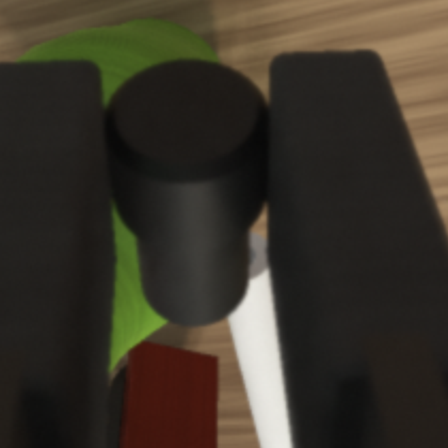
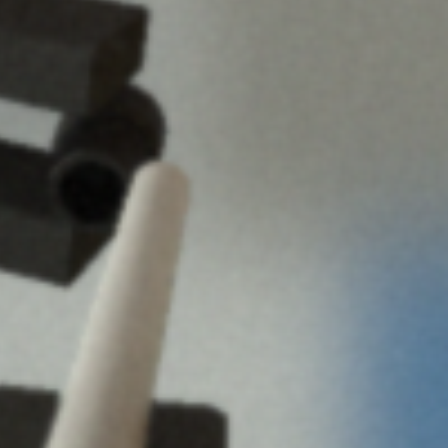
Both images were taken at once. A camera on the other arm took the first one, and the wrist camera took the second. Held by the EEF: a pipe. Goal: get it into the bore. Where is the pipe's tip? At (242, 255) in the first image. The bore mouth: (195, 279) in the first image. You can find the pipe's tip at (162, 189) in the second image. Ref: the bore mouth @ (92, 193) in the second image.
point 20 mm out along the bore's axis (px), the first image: (201, 383)
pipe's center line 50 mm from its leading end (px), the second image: (125, 333)
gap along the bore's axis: 8.3 mm
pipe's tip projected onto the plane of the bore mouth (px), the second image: (167, 163)
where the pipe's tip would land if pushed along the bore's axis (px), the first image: (242, 208)
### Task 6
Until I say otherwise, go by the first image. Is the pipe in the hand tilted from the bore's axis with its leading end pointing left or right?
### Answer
left
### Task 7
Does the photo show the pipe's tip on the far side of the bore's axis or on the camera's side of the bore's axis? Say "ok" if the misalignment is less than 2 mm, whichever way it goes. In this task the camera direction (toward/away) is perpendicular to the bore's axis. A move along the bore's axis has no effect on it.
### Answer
far side
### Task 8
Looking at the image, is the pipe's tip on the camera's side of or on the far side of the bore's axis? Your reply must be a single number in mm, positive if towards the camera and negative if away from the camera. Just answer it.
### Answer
-8.2
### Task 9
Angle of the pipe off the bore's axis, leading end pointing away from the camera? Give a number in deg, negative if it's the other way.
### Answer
0
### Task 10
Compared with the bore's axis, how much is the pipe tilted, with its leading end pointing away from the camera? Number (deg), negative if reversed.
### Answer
0
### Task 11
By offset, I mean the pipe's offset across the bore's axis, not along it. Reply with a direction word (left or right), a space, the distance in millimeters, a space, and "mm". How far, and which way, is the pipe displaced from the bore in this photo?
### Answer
right 4.8 mm
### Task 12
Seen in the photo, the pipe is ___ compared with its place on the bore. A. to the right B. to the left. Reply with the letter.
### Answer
A
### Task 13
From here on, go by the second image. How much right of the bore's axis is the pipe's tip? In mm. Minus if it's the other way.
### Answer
7.3
